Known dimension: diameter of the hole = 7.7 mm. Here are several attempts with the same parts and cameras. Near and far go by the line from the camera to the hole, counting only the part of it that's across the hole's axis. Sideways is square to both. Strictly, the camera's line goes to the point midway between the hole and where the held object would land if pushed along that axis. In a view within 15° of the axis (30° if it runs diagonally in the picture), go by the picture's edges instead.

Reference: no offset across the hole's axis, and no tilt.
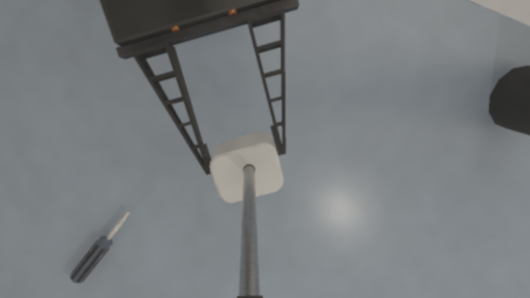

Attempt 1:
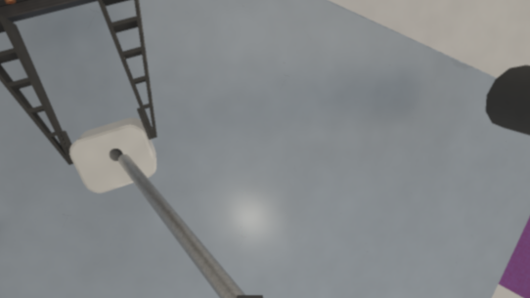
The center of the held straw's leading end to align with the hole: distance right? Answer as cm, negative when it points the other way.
-0.5
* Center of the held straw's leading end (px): (124,160)
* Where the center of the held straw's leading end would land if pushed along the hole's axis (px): (126,154)

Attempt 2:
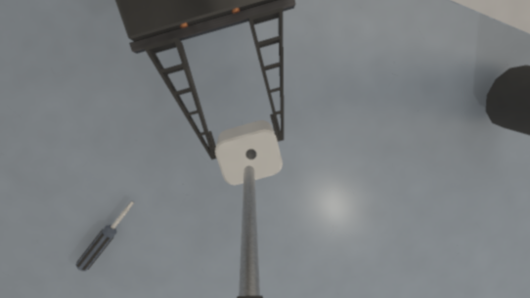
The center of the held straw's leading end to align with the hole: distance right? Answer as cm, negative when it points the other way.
0.2
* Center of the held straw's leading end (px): (249,170)
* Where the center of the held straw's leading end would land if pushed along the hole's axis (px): (248,158)

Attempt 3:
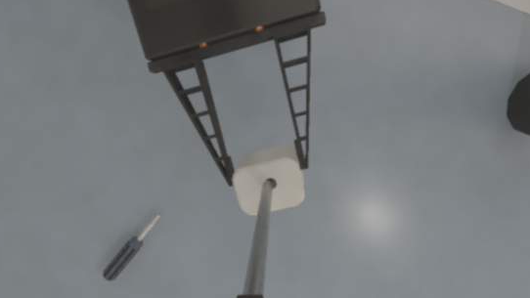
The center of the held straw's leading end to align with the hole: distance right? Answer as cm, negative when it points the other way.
0.2
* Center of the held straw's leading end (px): (267,185)
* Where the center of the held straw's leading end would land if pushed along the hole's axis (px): (267,185)

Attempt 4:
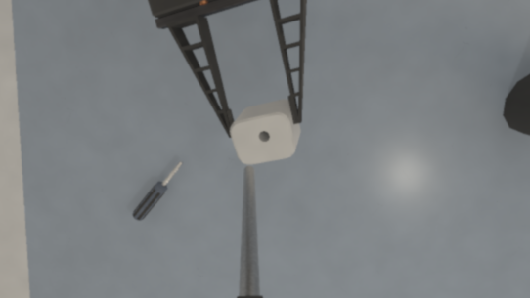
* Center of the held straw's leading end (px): (249,170)
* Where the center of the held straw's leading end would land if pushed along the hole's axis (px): (260,149)

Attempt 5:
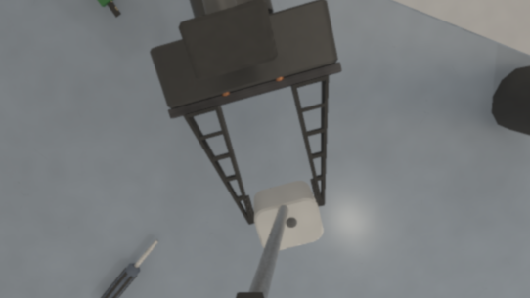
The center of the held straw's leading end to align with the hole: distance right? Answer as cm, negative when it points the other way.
0.3
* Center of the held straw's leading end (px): (283,210)
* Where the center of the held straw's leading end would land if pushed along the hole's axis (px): (283,208)

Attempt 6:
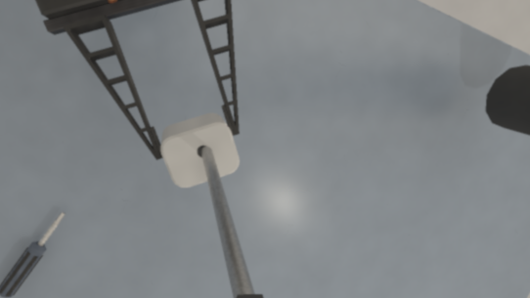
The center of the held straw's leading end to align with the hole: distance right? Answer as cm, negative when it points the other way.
-0.2
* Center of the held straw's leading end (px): (206,151)
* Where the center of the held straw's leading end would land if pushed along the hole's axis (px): (206,151)

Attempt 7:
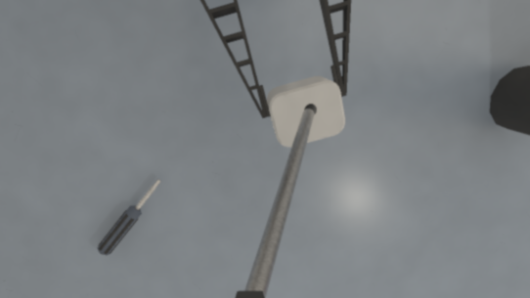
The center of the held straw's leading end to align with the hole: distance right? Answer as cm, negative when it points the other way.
0.3
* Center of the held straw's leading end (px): (308,114)
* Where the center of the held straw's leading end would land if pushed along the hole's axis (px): (305,110)
